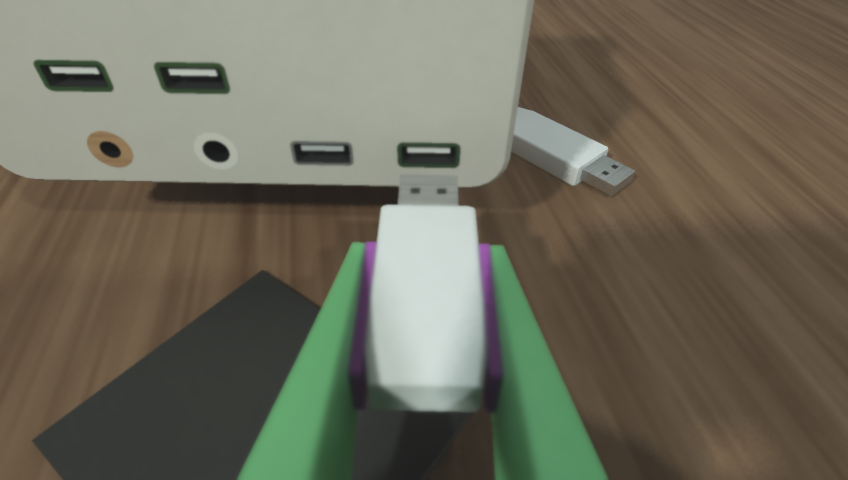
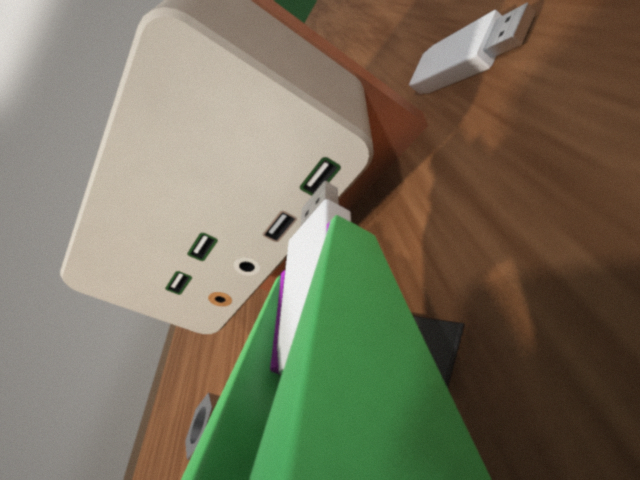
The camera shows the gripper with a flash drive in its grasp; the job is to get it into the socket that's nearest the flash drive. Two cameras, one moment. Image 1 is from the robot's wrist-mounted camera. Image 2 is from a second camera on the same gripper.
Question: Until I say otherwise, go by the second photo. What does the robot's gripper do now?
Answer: It's lined up and straight, so guide it straight in.
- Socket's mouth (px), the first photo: [428, 155]
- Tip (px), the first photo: [428, 182]
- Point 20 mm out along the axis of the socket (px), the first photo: [427, 212]
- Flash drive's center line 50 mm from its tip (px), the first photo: [425, 397]
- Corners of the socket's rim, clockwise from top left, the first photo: [401, 146], [456, 147], [455, 164], [402, 163]
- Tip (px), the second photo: [319, 198]
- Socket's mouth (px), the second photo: [319, 177]
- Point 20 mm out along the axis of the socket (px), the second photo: [318, 221]
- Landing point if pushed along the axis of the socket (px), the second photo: [320, 177]
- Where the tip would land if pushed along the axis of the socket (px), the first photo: [429, 155]
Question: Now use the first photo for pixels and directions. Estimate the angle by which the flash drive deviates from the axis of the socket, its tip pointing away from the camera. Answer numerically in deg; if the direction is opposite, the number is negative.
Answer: 0
